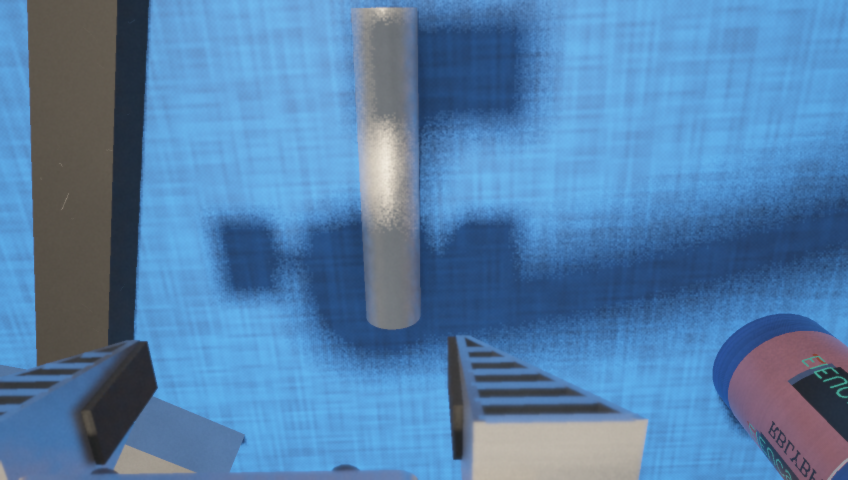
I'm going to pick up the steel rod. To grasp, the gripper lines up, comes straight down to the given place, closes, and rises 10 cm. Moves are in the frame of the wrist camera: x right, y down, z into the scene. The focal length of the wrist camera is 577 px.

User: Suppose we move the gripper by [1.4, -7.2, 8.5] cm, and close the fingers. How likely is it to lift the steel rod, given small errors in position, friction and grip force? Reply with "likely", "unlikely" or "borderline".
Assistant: likely

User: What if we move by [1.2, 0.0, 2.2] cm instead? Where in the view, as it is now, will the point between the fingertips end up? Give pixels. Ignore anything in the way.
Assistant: [363, 344]

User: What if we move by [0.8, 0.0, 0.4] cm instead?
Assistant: [337, 358]

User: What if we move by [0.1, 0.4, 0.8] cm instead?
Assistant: [313, 372]

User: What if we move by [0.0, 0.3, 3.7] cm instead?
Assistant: [327, 346]

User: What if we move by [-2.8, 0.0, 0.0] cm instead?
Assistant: [177, 362]

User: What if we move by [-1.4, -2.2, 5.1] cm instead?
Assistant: [289, 259]

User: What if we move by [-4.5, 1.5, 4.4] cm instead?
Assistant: [183, 381]
